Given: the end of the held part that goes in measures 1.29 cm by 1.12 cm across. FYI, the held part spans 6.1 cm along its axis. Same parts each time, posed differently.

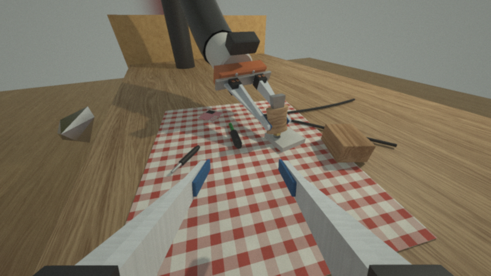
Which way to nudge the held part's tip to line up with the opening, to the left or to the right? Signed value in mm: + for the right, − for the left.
0.2
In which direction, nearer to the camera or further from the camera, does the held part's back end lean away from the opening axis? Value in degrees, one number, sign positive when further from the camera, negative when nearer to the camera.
5
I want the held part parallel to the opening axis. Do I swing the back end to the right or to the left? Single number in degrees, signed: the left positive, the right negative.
-6
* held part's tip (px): (277, 134)
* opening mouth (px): (276, 136)
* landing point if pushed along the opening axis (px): (276, 137)

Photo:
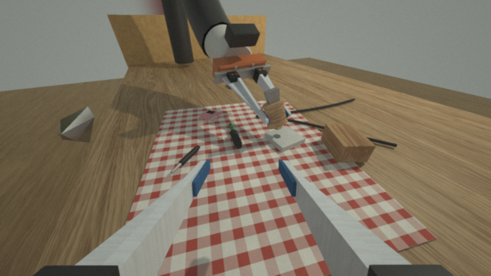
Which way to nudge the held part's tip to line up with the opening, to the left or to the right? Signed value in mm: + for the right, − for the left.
-0.3
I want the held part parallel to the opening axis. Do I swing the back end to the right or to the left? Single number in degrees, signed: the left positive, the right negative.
-15
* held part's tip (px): (278, 127)
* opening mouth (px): (276, 136)
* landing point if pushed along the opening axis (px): (277, 135)

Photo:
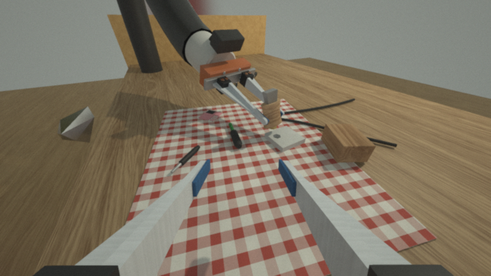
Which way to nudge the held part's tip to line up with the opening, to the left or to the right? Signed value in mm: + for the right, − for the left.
7.7
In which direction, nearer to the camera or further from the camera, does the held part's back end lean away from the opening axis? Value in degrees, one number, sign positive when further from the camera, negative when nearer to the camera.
1
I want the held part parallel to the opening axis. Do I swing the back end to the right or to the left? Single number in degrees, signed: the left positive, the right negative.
-10
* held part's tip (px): (273, 127)
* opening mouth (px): (276, 136)
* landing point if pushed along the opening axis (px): (272, 132)
